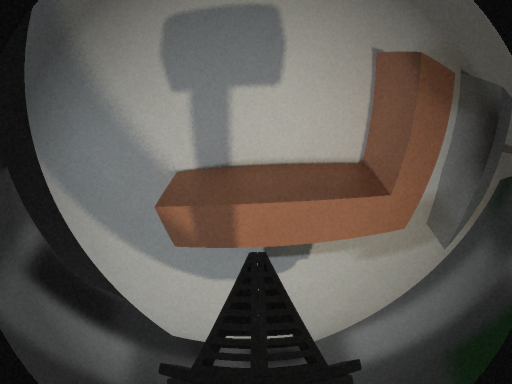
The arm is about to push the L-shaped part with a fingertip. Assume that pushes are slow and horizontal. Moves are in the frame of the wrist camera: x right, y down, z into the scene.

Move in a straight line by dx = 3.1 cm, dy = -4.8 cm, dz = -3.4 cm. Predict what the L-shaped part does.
It slides along with almost no turn.

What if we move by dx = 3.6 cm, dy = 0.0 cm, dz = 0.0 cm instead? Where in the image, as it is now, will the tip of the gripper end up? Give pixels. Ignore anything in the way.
(313, 257)
